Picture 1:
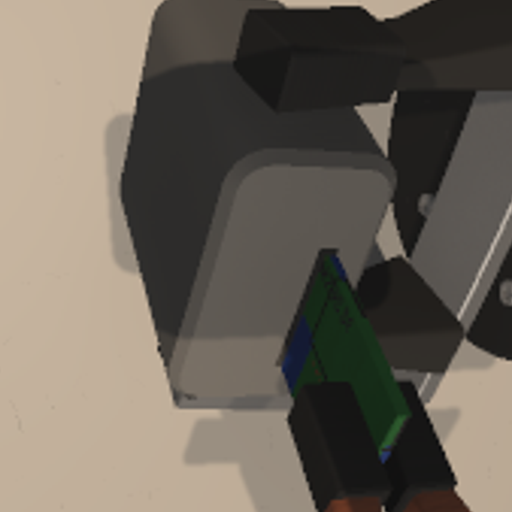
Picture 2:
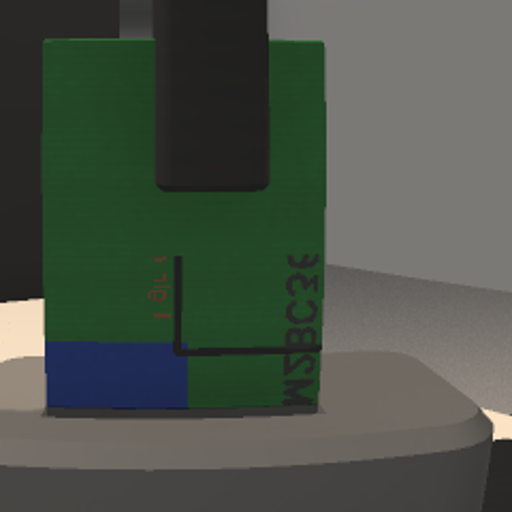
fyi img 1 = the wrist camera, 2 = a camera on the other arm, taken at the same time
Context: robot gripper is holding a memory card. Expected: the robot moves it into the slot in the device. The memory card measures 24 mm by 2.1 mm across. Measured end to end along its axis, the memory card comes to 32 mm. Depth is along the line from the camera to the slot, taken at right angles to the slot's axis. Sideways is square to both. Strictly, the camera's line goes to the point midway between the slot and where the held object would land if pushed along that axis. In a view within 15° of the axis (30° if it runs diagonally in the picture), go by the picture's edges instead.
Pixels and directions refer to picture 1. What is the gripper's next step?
It's lined up and straight, so slide it straight in.
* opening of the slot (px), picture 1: (305, 310)
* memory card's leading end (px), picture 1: (308, 313)
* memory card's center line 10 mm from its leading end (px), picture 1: (326, 359)
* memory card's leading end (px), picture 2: (183, 405)
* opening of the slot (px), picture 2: (184, 412)
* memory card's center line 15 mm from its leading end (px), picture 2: (184, 239)
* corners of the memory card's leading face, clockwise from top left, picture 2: (49, 400), (313, 397), (318, 405), (46, 408)
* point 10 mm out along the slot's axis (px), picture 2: (185, 304)
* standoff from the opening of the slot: 1 mm
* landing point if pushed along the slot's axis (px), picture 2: (183, 413)
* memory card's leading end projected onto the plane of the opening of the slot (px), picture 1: (306, 310)
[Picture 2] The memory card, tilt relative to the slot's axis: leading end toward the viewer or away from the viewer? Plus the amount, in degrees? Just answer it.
0 degrees
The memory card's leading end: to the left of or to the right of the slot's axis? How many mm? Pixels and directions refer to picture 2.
0 mm
